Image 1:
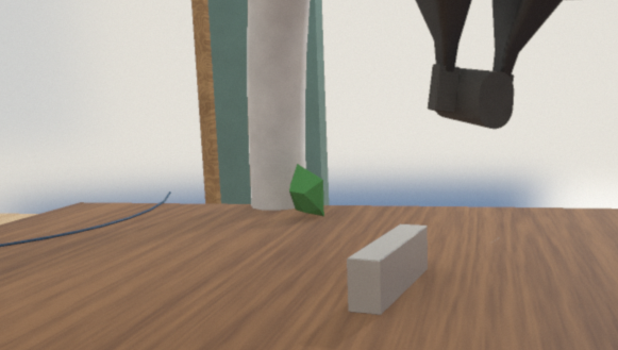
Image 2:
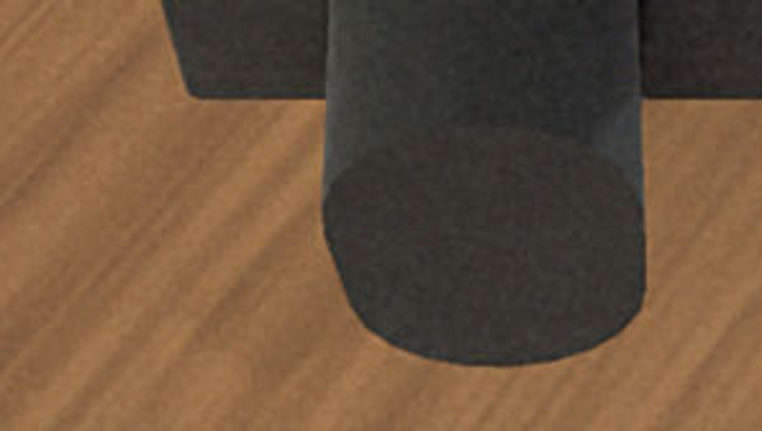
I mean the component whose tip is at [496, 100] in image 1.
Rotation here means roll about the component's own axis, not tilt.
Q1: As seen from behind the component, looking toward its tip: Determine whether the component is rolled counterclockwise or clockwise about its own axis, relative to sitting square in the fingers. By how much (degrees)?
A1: Clockwise, 6.3°
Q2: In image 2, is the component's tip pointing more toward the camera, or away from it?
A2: Toward
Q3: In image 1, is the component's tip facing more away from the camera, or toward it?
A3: Toward
